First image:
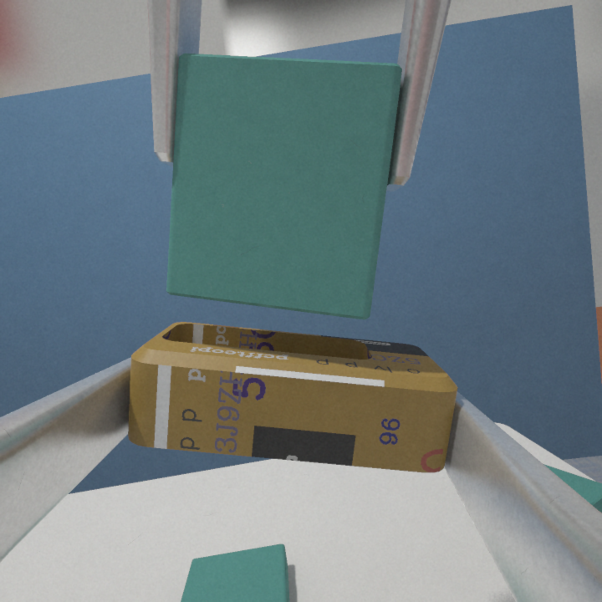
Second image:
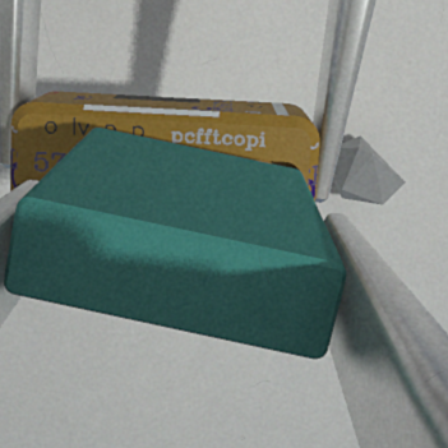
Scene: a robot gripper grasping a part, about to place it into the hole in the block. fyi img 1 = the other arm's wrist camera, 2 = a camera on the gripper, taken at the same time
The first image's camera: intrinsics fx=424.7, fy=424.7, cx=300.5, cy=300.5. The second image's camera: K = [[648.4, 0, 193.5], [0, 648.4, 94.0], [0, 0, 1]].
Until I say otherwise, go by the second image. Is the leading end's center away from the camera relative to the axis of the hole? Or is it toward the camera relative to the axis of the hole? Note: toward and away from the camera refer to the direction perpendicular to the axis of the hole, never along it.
toward
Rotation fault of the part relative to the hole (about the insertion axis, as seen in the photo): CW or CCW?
CW
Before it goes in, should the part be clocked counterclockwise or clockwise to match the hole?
counterclockwise
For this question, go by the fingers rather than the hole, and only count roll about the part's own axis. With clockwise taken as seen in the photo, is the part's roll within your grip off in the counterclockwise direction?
No
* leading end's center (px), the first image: [270, 302]
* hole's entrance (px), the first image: [269, 340]
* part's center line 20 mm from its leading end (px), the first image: [278, 210]
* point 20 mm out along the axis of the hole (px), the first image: [277, 257]
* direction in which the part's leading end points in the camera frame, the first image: [-0.10, 0.98, 0.16]
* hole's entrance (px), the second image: [190, 196]
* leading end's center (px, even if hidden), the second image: [191, 179]
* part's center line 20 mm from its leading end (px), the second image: [185, 211]
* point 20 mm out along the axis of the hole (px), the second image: [185, 228]
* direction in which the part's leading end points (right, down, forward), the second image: [0.05, -0.14, 0.99]
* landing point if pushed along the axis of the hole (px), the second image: [193, 166]
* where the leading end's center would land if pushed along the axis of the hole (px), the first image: [266, 347]
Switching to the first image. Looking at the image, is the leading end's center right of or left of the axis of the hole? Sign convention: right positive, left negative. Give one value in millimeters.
-1
